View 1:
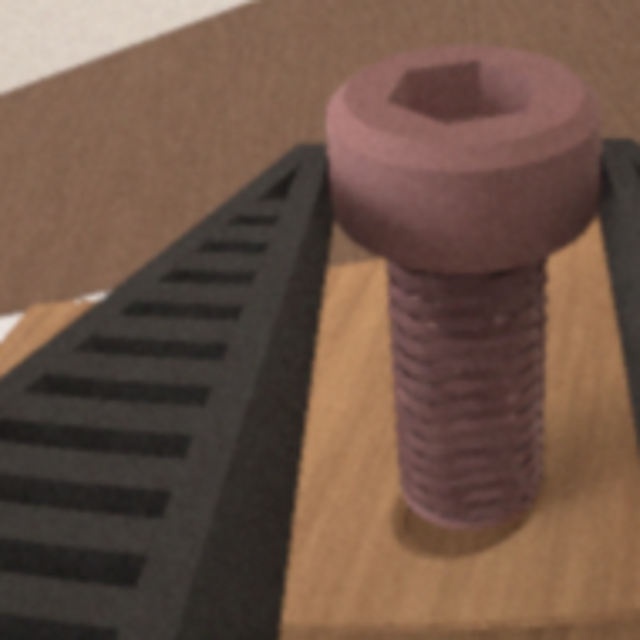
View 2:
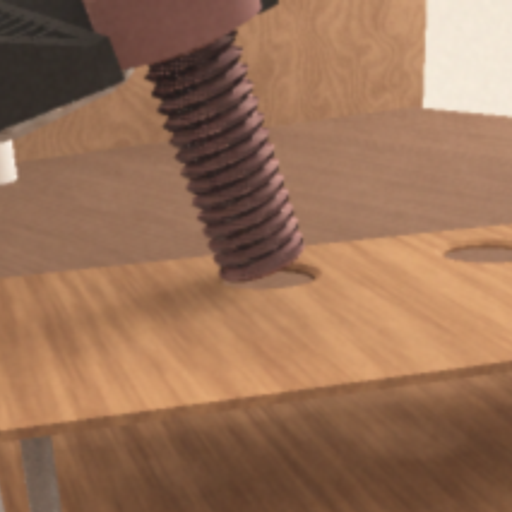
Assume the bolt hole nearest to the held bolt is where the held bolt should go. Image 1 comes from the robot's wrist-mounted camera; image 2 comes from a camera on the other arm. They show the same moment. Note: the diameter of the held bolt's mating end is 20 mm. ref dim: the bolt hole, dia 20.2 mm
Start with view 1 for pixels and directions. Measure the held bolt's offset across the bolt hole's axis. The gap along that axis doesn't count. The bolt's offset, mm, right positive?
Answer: 1.2 mm

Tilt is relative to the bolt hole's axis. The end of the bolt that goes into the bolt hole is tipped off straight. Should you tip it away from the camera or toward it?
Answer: toward

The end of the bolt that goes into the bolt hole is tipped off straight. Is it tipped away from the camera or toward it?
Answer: away

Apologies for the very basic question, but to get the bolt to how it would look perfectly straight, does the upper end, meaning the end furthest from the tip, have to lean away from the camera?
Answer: Yes

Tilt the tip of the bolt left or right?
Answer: Right

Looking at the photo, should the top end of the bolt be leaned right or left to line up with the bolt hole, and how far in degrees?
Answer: Left, 17°
